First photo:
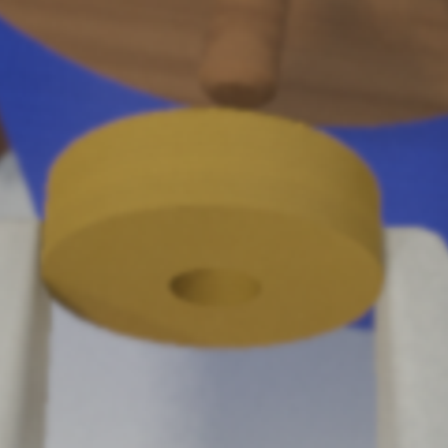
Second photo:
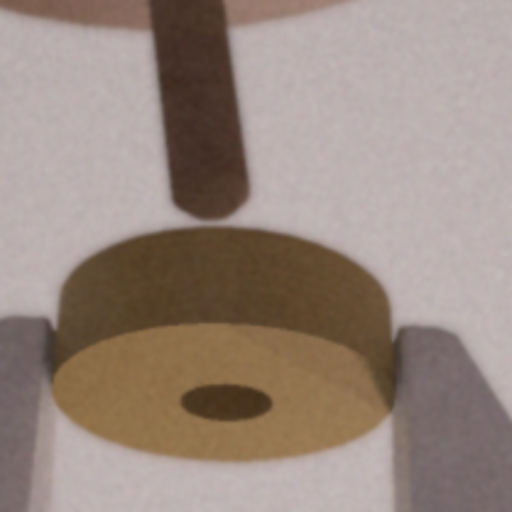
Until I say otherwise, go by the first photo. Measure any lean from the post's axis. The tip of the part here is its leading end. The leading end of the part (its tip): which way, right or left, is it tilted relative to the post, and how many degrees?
Left, 7.3°
